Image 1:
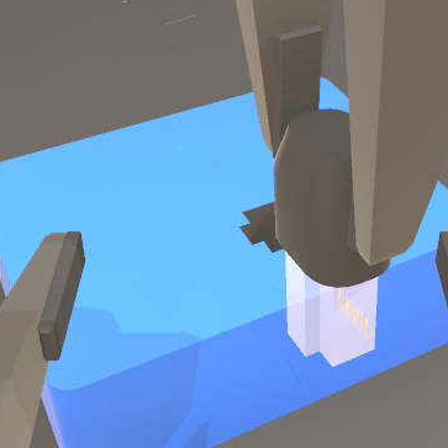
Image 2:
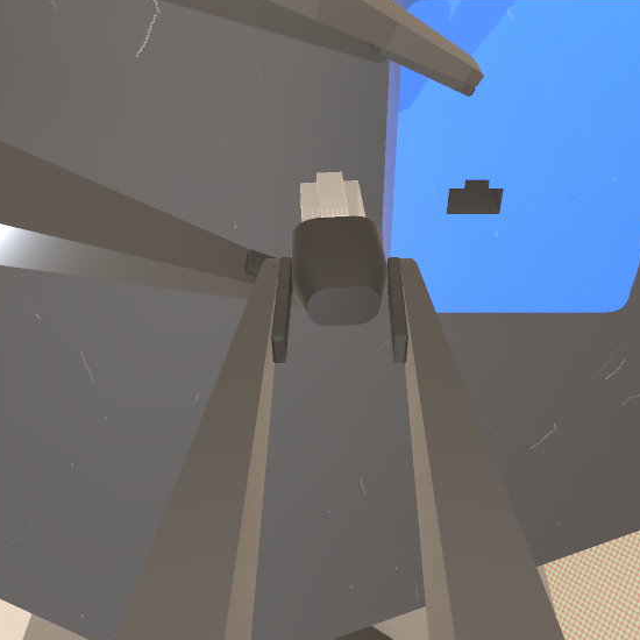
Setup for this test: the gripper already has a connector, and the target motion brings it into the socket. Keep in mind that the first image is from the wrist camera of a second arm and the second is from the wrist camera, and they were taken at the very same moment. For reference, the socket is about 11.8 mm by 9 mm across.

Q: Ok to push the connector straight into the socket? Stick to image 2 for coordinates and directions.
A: Not yet. Tilt the connector's tail end 5° left, pivoting on its leading end. Move the connector 30.0 mm right and 13.2 mm away from the camera. Then guide it straight in.
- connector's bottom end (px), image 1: (331, 331)
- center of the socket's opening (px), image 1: (274, 225)
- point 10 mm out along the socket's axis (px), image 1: (274, 182)
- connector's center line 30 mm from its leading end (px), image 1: (333, 149)
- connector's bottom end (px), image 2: (329, 194)
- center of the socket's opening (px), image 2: (474, 201)
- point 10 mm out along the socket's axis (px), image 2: (482, 228)
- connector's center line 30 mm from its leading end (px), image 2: (342, 296)
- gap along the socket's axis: 9.0 mm
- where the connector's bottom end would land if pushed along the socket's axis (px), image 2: (329, 170)
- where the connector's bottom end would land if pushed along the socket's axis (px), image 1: (327, 373)
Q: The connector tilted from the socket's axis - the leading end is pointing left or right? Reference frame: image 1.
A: right
